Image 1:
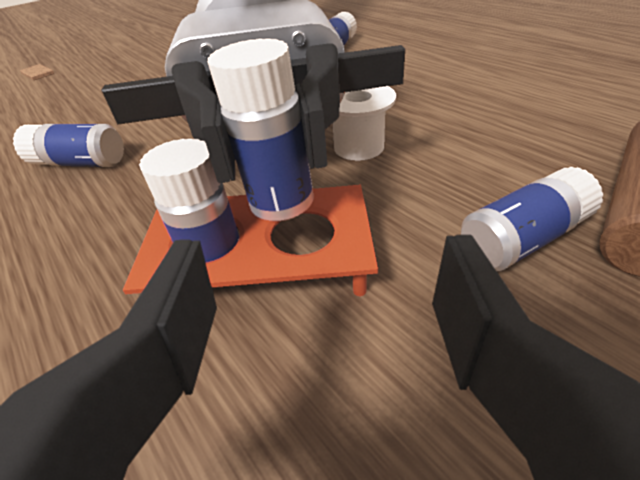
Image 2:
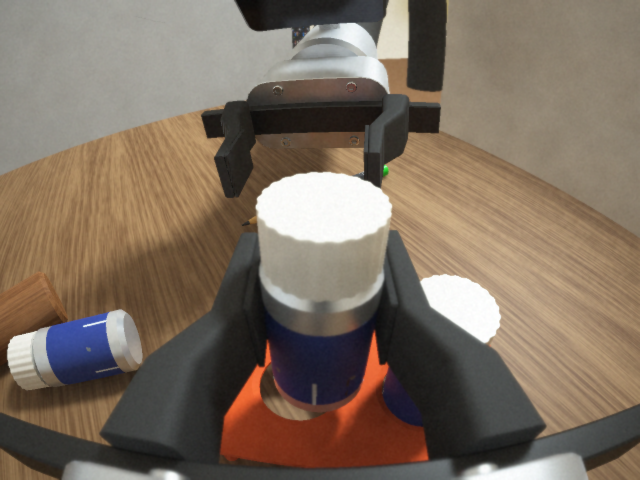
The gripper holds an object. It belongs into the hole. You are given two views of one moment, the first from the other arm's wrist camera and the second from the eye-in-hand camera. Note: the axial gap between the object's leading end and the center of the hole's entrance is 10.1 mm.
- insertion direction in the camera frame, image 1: [0.07, 0.72, 0.69]
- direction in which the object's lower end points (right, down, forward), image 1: [0.11, 0.71, 0.69]

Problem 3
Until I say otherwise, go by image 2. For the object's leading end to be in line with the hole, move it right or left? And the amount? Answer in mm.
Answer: left, 5.2 mm

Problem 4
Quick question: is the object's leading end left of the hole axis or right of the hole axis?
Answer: right
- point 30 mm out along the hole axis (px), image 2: (292, 315)
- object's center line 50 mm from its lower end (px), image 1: (250, 63)
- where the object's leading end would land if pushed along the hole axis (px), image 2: (319, 394)
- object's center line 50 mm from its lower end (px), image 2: (323, 215)
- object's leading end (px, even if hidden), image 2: (318, 376)

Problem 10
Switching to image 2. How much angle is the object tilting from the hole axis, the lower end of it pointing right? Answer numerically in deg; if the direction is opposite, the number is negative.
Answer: -2

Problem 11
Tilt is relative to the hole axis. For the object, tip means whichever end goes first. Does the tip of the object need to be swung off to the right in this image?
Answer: Yes.
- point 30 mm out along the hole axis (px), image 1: (291, 160)
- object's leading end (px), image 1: (282, 203)

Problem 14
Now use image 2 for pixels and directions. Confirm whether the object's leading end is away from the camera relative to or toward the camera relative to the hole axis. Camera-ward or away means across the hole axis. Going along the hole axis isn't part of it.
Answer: toward

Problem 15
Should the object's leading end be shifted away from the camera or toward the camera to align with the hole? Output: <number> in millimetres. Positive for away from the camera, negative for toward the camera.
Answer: 4.9
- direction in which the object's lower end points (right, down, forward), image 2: [-0.02, 0.80, 0.59]
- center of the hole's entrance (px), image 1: (302, 229)
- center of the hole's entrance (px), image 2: (300, 381)
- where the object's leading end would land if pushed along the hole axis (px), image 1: (286, 224)

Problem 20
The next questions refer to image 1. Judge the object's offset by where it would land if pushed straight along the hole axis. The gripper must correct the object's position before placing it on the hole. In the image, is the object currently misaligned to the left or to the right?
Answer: To the left
